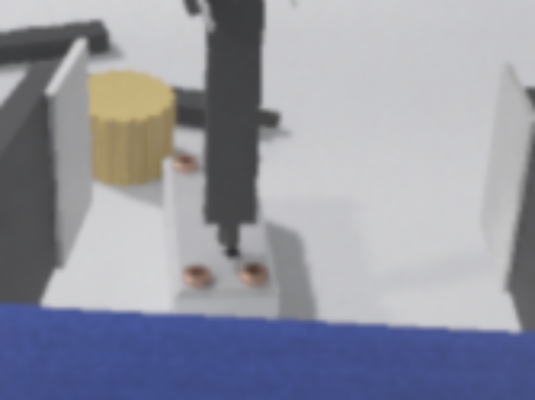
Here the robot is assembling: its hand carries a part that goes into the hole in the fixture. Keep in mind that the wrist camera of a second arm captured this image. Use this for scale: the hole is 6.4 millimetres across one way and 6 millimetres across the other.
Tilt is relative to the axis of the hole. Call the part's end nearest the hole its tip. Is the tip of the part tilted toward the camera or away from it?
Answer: toward

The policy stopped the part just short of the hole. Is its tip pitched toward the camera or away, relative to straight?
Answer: Its tip is pitched toward the camera.

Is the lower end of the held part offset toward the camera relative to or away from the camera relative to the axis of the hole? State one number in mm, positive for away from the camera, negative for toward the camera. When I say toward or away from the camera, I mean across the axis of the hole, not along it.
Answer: -0.3

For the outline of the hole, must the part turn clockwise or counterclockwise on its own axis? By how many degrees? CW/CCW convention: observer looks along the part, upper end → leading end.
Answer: Hard to tell from this view: probably between 37° clockwise and 15° counterclockwise. A closer look or another angle would help.
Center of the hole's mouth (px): (232,252)
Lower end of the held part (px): (229,246)
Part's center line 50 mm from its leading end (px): (233,45)
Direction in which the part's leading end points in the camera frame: [-0.04, 0.86, 0.51]
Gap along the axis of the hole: 2.1 mm
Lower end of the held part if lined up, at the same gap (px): (232,245)
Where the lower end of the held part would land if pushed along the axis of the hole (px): (228,253)
